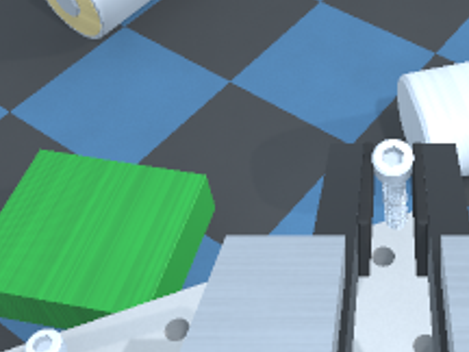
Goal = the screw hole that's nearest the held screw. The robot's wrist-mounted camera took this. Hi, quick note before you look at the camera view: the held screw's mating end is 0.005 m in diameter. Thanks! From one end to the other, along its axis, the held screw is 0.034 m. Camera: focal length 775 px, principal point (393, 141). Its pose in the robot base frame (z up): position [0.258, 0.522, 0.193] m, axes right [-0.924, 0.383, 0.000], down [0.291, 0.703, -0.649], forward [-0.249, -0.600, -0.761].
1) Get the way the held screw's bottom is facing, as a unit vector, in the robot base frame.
[-0.12, -0.22, -0.97]
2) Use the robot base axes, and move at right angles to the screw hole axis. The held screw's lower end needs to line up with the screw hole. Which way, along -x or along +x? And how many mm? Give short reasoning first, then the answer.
Move right ≈ -3.2 mm, along [-0.93, 0.37, 0.00]
Move farther from the camera ≈ 6.1 mm, along [-0.37, -0.93, 0.00]
x: -3.2 × -0.93 + 6.1 × -0.37 = 0.7 mm
So: 0.7 mm +x
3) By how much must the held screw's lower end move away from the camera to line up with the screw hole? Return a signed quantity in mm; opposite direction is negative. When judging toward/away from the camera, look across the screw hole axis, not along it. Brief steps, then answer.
Bottom at (396, 219), screw hole at (383, 256)
Gap along the axis ≈ 25.3 mm
Pushed straight in, it lands at (395, 277)
Its miss has a component of 20.9 px closer to the camera
Scale that way ≈ 3.4 px/mm
Offset = 20.9 / 3.4 = 6.1 mm
So: +6.1
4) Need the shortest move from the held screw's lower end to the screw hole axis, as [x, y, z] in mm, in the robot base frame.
[0.6, -6.9, 0.0]
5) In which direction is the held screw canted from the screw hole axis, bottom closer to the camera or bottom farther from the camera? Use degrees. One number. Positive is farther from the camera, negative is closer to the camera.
+14
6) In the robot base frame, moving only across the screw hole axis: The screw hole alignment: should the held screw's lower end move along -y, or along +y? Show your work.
Move right ≈ -3.2 mm, along [-0.93, 0.37, 0.00]
Move farther from the camera ≈ 6.1 mm, along [-0.37, -0.93, 0.00]
y: -3.2 × 0.37 + 6.1 × -0.93 = -6.9 mm
So: -y
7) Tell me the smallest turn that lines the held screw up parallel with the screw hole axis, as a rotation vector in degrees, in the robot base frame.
[13, -7, 0]
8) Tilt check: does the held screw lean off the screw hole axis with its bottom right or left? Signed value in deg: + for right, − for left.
+1
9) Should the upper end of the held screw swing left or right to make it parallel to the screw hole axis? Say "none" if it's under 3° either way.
none
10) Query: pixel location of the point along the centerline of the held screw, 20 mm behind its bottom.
(394, 185)
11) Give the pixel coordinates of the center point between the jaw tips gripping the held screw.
(393, 165)
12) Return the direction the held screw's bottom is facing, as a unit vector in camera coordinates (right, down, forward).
[0.02, 0.44, 0.90]
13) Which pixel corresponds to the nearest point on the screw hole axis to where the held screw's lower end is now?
(382, 198)
